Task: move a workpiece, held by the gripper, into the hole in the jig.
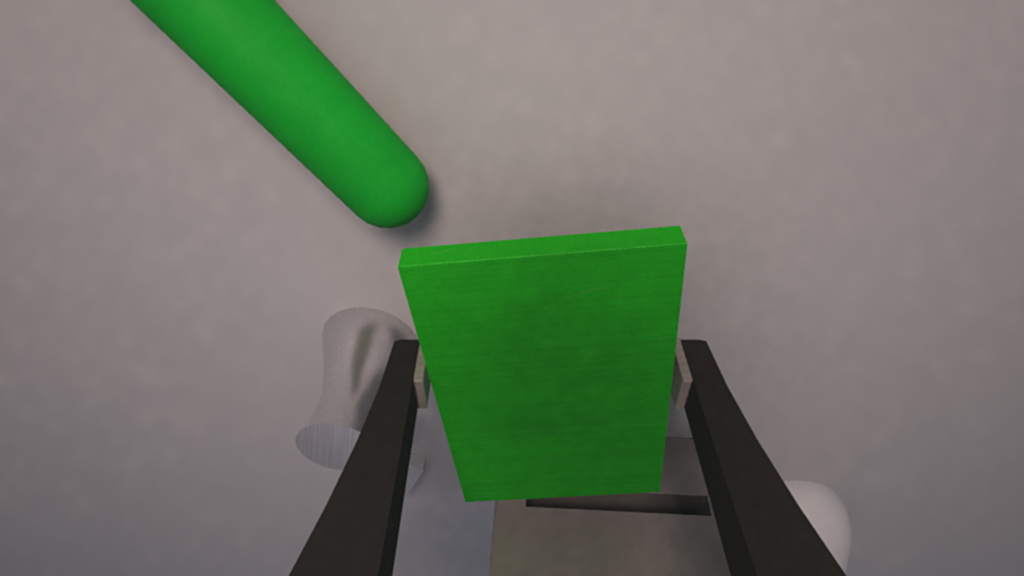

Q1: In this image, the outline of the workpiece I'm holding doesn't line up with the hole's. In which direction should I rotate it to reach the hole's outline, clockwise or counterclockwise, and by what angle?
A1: Clockwise, 3°.
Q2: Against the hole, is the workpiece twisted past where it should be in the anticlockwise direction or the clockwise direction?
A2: anticlockwise
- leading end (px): (560, 487)
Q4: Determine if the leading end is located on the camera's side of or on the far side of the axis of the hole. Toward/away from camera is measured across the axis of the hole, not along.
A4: camera's side
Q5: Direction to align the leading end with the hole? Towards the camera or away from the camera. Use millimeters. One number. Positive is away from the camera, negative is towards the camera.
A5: 8
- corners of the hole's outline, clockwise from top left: (526, 486), (707, 495), (711, 515), (526, 506)
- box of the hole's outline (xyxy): [526, 486, 711, 515]
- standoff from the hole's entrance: 14 mm
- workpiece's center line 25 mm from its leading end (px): (556, 442)
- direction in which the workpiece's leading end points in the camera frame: [0.10, 0.76, 0.64]
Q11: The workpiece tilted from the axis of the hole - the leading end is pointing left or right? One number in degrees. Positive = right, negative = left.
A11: 6
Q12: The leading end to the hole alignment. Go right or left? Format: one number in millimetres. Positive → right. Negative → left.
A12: 19
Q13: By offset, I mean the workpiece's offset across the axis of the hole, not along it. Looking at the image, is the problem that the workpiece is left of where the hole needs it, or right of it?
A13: It's left of it.
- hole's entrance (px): (617, 501)
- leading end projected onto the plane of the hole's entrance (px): (558, 508)
